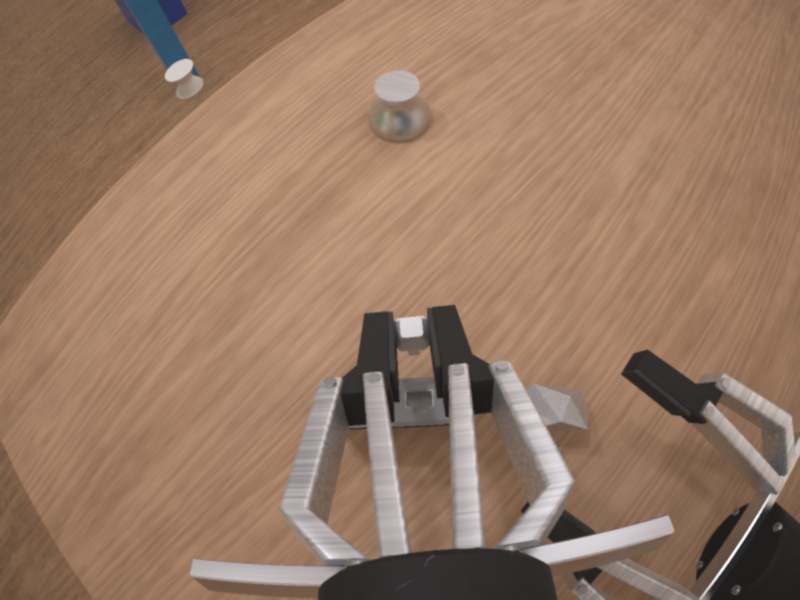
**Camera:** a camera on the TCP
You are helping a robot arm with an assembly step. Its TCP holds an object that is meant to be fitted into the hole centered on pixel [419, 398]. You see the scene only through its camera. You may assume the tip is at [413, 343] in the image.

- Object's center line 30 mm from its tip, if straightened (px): [411, 329]

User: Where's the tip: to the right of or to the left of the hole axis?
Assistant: Left
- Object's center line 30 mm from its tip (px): [411, 328]

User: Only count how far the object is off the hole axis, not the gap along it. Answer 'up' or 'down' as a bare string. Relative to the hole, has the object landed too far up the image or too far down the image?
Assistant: up

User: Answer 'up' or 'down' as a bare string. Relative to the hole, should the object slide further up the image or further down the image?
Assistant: down
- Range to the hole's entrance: 20.9 cm
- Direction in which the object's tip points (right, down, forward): [0.05, 0.29, 0.95]
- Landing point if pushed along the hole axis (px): [413, 347]
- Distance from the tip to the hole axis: 25 mm
